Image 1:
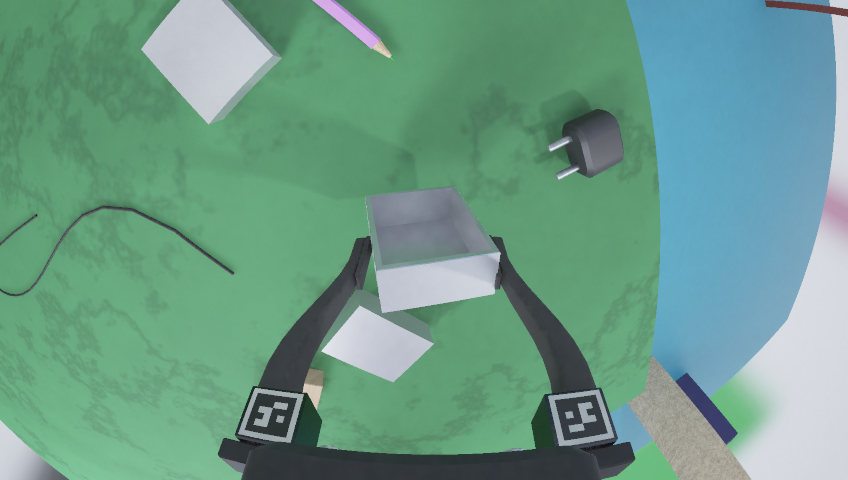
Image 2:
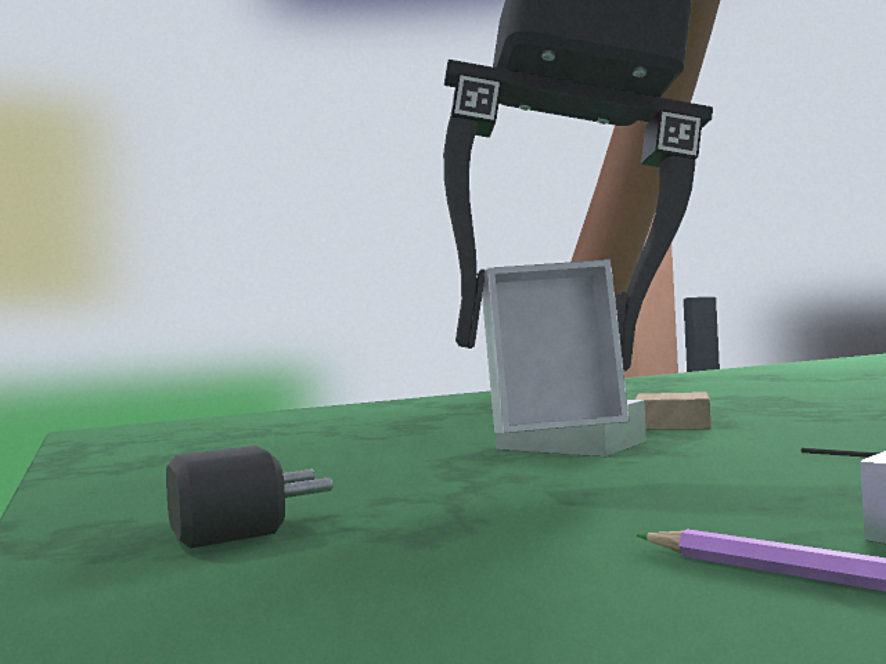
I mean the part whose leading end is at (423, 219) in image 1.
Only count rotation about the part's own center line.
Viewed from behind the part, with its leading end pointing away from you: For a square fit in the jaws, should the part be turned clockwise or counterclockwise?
Counterclockwise

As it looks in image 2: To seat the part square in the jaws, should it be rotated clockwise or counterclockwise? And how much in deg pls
13° clockwise

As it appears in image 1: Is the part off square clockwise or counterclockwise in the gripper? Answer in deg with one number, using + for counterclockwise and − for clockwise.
13

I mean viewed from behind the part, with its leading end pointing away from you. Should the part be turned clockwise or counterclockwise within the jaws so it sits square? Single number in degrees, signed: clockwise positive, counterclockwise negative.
-13

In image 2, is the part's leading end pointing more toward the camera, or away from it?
Toward
